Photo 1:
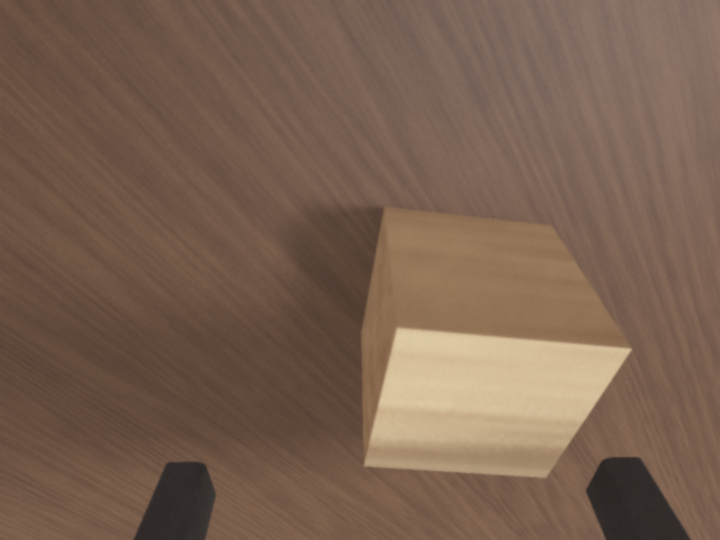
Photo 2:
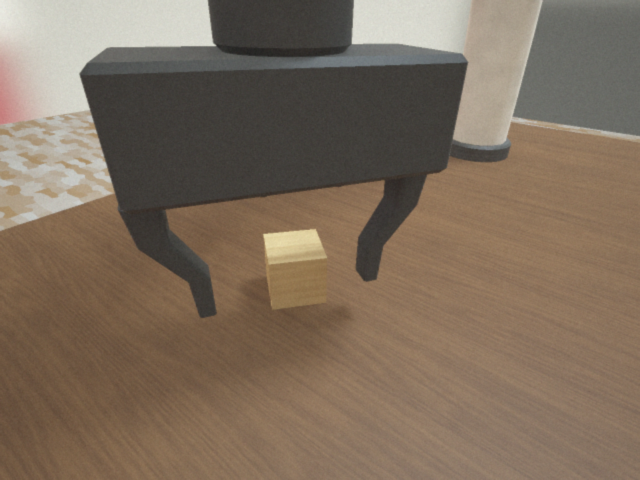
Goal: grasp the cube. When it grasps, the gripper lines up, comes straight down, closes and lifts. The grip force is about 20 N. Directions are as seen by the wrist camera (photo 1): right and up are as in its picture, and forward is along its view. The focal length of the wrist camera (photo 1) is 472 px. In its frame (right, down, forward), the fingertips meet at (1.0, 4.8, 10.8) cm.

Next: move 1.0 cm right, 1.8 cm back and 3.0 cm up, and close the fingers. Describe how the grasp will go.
It's held firmly, and lifts cleanly.

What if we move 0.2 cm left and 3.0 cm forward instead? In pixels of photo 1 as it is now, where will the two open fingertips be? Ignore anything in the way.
(235, 434) and (534, 431)

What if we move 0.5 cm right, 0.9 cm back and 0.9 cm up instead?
(222, 457) and (636, 452)

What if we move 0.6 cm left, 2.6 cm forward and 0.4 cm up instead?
(218, 423) and (525, 420)

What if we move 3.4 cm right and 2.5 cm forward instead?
(362, 440) and (670, 437)

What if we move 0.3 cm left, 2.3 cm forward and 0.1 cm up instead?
(225, 438) and (540, 435)
